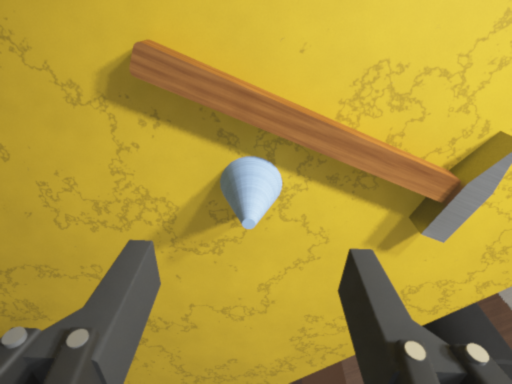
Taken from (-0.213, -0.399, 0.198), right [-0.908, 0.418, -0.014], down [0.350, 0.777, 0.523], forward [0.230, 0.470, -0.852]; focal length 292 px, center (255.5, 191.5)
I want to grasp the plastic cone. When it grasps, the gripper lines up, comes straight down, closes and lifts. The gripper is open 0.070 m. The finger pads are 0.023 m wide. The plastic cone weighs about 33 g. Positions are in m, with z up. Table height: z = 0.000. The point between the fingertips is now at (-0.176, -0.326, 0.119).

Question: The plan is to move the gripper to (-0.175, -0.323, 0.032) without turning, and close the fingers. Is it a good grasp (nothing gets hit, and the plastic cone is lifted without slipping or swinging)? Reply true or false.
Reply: false

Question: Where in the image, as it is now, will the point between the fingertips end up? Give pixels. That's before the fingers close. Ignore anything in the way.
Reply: (255, 169)

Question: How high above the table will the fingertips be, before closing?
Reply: 0.032 m
